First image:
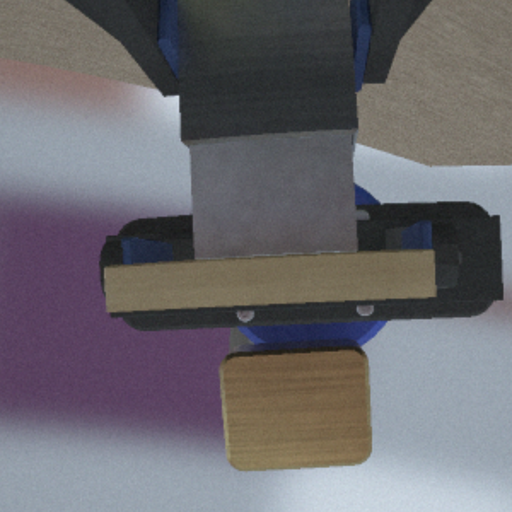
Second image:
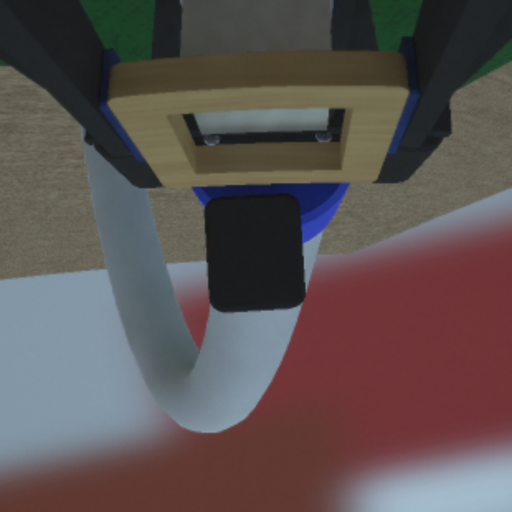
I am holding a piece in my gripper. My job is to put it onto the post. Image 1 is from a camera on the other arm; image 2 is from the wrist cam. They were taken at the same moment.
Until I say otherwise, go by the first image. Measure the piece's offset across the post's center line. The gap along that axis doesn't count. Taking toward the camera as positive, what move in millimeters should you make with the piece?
-2.1 mm
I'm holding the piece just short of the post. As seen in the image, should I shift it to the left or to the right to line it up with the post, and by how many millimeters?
To the right, 0.6 mm
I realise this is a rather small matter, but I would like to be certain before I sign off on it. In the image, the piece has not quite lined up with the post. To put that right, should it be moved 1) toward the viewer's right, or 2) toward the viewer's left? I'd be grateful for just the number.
1
